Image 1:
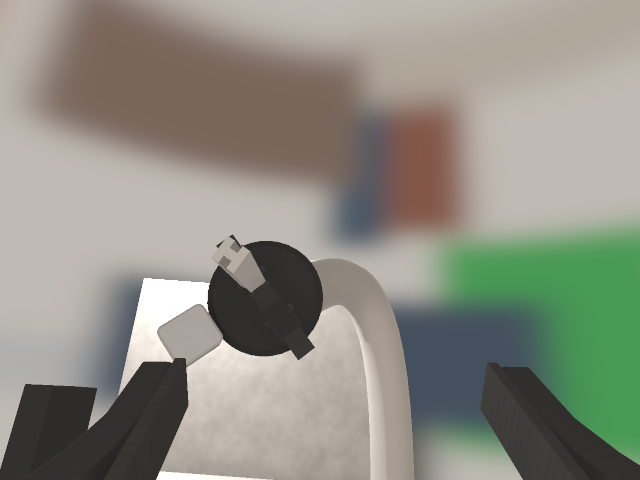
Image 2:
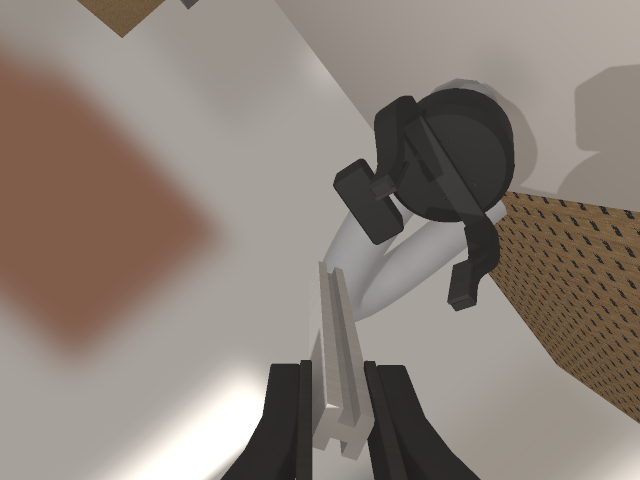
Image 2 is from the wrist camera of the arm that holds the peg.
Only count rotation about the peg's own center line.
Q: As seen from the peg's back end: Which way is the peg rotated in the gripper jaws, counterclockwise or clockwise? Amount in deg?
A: clockwise, 19.1°

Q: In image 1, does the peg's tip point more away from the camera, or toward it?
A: toward

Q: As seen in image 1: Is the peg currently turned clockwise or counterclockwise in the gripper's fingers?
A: counterclockwise

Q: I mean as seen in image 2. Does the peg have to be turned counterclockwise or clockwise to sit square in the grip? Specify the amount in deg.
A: counterclockwise, 19.1°
